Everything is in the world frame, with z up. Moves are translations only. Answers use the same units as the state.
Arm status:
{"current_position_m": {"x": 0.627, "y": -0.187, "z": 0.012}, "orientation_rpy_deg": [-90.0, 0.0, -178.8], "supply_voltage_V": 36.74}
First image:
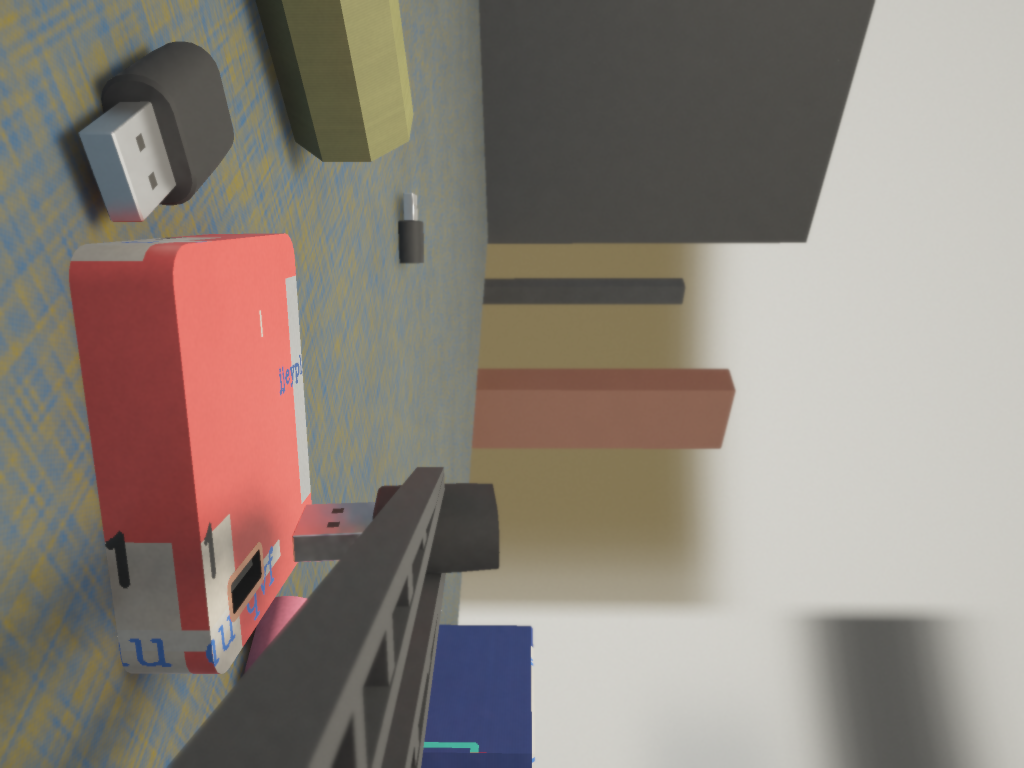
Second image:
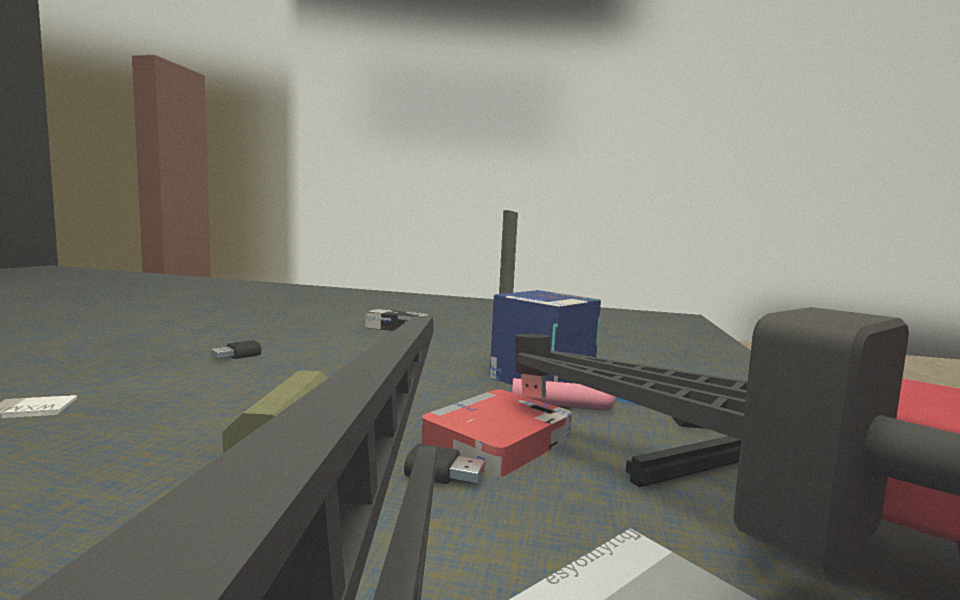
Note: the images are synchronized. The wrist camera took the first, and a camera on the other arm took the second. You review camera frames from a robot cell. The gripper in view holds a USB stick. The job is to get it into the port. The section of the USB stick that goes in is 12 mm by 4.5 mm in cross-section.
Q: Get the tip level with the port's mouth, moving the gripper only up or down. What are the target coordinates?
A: {"x": 0.627, "y": -0.187, "z": 0.003}
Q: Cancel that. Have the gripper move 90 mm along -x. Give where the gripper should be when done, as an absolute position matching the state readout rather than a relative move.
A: {"x": 0.537, "y": -0.187, "z": 0.012}
